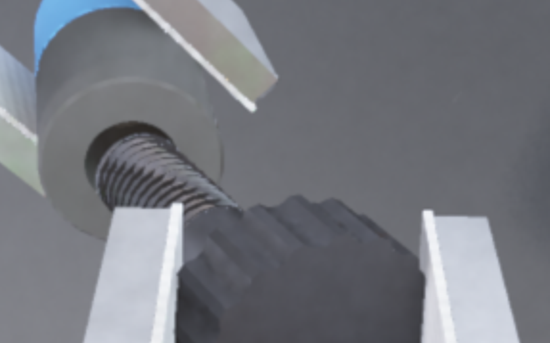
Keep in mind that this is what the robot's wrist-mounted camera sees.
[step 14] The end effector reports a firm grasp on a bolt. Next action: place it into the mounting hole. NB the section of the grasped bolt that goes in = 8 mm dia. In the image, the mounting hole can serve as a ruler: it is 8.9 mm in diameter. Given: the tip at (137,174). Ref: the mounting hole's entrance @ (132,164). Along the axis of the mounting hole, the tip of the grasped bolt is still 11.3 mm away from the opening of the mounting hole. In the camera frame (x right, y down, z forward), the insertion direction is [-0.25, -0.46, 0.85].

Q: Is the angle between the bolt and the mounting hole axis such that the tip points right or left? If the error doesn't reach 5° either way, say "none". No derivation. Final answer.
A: left
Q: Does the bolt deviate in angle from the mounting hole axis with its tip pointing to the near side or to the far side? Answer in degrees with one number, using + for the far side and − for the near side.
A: -1
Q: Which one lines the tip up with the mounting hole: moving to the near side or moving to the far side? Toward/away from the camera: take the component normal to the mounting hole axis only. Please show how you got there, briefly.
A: Tip at (137,174), mounting hole at (132,164)
Gap along the axis ≈ 11.3 mm
Pushed straight in, it lands at (129,123)
Its miss has a component of 41.4 px to the near side
Scale that way ≈ 9.78 px/mm
Offset = 41.4 / 9.78 = 4.2 mm
Answer: far side
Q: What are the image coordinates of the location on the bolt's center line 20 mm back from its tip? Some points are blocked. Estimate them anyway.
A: (236,271)
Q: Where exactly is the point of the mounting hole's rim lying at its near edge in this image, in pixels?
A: (125,121)
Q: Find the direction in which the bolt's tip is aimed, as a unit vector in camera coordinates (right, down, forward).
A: [-0.53, -0.41, 0.74]
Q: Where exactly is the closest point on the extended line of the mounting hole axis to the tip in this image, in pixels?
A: (141,217)
